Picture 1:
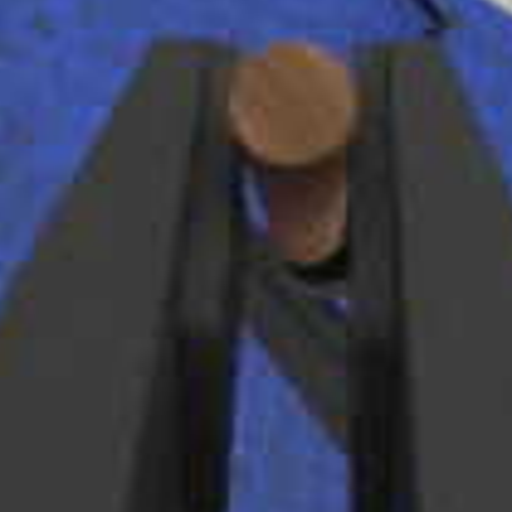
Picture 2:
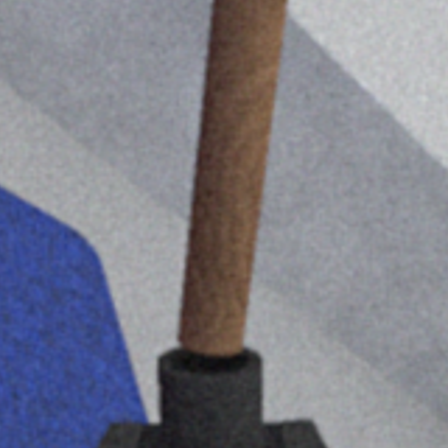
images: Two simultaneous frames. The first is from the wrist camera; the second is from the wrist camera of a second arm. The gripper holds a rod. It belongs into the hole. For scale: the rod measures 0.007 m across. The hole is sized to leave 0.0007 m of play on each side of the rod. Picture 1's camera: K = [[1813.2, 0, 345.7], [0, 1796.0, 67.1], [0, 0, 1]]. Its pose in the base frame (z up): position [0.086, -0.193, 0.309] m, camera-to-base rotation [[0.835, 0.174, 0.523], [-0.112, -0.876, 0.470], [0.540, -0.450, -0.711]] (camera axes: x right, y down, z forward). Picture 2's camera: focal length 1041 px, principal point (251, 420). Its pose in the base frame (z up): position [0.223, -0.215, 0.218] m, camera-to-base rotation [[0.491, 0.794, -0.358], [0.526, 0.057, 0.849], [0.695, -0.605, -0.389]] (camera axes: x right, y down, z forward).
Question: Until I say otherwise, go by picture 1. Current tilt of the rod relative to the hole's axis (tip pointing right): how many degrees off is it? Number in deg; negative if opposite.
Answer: -4
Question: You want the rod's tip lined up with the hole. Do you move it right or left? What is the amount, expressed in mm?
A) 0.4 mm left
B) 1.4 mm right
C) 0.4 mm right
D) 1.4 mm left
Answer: B
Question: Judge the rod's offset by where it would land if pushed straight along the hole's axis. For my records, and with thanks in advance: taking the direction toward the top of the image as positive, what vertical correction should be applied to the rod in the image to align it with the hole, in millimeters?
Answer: -1.5 mm
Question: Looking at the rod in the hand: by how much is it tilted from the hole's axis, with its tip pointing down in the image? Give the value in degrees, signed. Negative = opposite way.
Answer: +6
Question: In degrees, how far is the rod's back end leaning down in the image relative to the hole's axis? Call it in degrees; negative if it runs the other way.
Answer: -6
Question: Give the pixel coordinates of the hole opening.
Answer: (321, 242)
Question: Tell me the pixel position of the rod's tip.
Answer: (305, 227)
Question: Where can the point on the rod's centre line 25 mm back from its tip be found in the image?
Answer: (302, 197)
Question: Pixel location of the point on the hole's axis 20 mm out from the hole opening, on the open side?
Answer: (304, 247)
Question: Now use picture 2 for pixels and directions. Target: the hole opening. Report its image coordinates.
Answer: (209, 360)
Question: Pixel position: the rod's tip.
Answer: (209, 343)
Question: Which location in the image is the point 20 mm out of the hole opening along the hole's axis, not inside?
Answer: (205, 164)
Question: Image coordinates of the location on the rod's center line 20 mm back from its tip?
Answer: (232, 149)
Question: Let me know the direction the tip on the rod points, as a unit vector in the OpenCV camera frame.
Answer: [-0.13, 0.92, 0.37]
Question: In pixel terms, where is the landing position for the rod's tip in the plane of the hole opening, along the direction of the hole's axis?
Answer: (210, 353)
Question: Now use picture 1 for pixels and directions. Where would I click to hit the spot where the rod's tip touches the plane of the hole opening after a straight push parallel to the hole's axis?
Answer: (306, 227)
